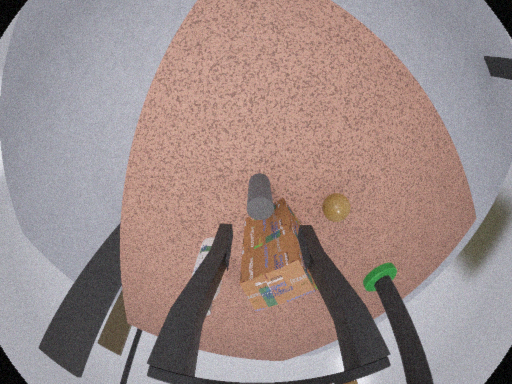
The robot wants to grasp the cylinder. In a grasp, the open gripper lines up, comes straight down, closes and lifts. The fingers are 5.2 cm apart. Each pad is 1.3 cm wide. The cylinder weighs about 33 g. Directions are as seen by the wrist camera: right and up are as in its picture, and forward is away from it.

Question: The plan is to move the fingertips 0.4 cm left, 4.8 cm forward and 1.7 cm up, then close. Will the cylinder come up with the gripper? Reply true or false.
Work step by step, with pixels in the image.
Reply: Open fingertips: (234, 204) and (284, 205)
Their height above the table: 5.4 cm
Way in: clear.
The fingers overlap it by 0.8 cm from their tips.
Width at the pads: 2.6 cm
Once gripped, the pads press on it head-on.
Weight: about 33 g
Center of mass: (259, 194), 0.0 cm horizontally from the middle of where it's gripped
The pads can hold that.
Answer: true
